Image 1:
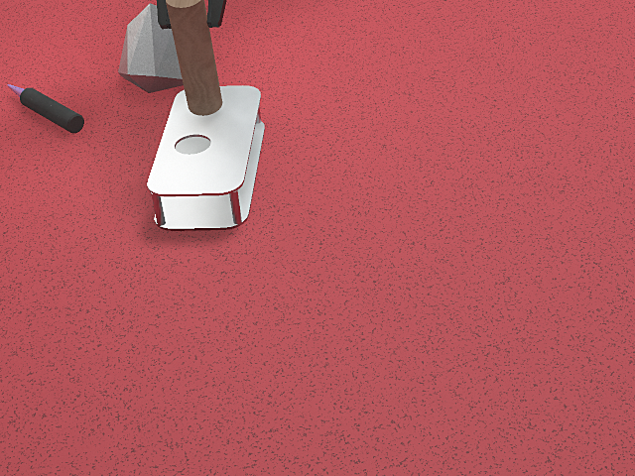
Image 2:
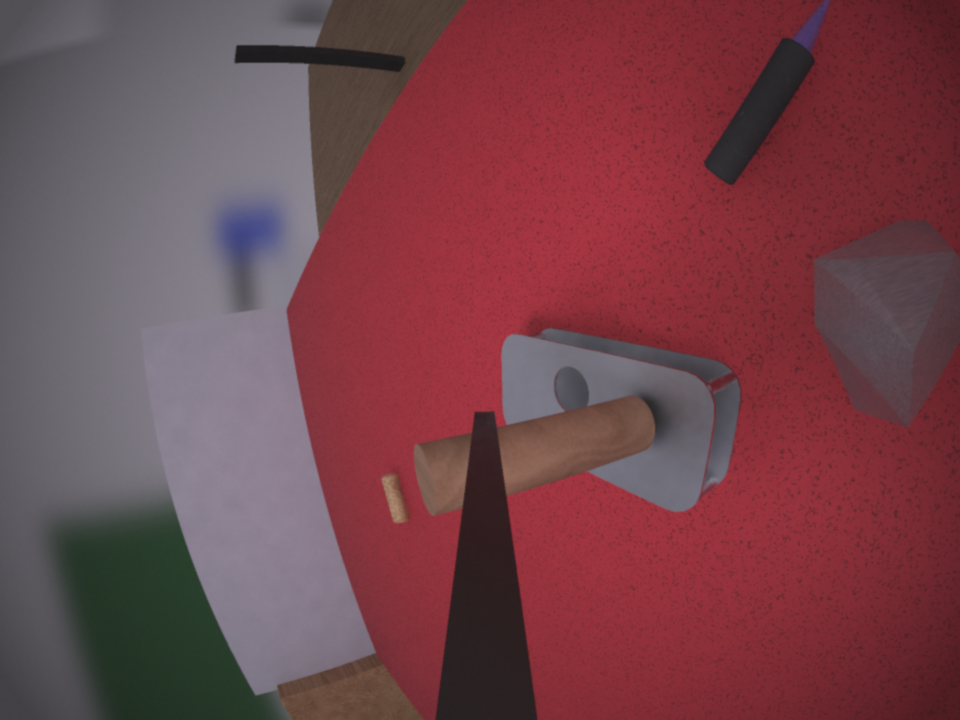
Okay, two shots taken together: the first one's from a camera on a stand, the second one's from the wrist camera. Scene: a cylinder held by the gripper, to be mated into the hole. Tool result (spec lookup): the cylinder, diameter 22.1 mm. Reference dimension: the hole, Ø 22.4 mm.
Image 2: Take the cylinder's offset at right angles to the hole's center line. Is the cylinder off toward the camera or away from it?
toward
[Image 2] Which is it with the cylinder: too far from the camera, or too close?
Too close to the camera, 32.9 mm.
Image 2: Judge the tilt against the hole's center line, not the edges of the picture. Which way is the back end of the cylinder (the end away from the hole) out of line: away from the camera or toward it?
Away from the camera
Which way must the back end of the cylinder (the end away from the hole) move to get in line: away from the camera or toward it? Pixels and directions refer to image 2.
Toward it
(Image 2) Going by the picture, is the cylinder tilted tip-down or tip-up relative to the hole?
tip-down
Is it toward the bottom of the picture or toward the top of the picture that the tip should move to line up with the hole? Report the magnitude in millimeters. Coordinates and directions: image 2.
Up, 22.0 mm
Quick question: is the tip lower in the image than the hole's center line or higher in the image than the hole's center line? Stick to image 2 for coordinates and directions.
Lower
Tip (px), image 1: (205, 104)
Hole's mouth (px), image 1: (192, 144)
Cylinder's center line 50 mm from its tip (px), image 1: (192, 40)
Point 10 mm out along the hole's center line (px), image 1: (190, 130)
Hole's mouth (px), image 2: (570, 390)
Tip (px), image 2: (634, 423)
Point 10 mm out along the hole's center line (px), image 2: (554, 395)
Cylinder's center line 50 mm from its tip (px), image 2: (520, 456)
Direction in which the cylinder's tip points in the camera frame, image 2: [0.92, -0.14, 0.37]
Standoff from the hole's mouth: 4.7 mm
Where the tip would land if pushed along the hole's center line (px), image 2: (641, 420)
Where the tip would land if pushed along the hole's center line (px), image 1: (206, 110)
